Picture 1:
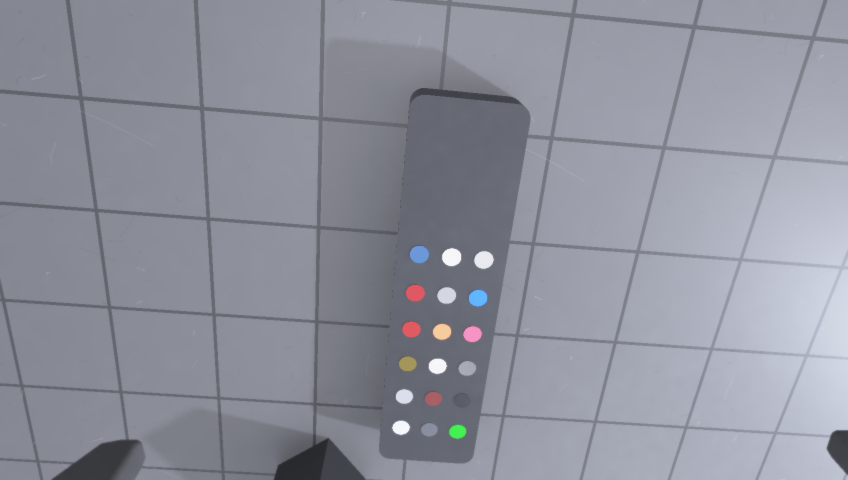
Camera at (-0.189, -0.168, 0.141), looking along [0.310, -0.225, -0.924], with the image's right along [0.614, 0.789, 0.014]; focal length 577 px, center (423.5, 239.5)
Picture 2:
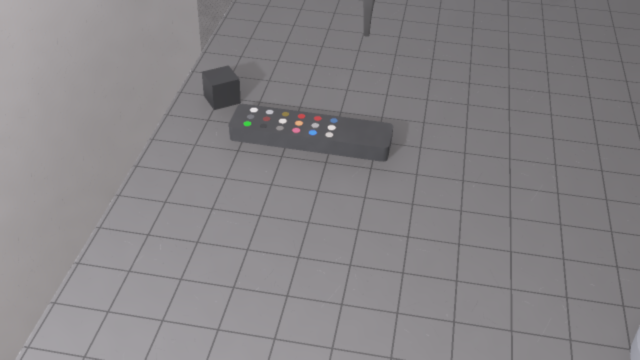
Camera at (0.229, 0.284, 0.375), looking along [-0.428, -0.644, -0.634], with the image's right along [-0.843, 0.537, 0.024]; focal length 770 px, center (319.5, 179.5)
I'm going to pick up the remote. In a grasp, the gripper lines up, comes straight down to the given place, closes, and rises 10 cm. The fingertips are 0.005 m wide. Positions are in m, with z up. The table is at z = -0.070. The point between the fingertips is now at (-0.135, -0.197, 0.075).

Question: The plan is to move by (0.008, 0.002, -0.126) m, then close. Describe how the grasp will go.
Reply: The fingers miss it, and close on air.

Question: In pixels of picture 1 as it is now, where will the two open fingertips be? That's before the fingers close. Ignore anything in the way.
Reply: (322, 201) and (607, 199)
